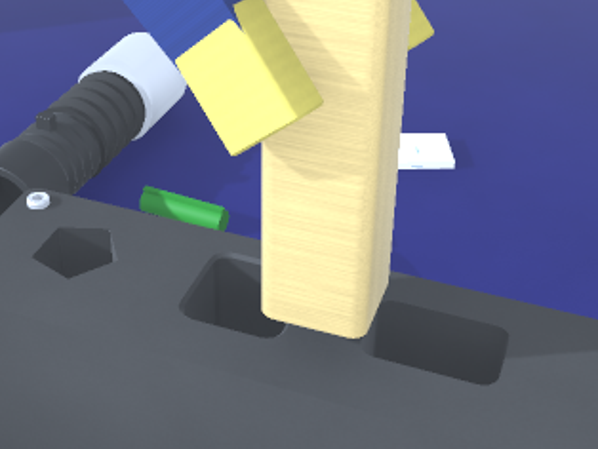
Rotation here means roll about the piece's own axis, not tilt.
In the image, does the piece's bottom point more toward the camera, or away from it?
away
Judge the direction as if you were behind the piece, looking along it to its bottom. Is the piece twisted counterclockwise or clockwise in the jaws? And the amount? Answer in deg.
counterclockwise, 20°
